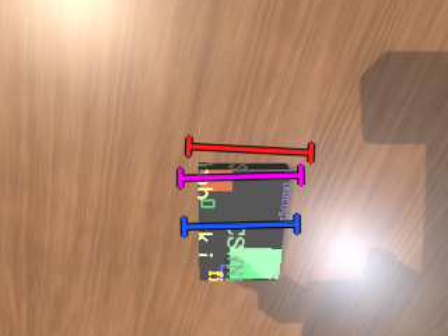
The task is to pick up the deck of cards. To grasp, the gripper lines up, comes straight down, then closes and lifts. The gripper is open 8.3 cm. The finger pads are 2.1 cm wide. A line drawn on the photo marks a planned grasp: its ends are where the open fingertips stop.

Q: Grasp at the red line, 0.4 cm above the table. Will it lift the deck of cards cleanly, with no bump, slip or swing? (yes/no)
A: no
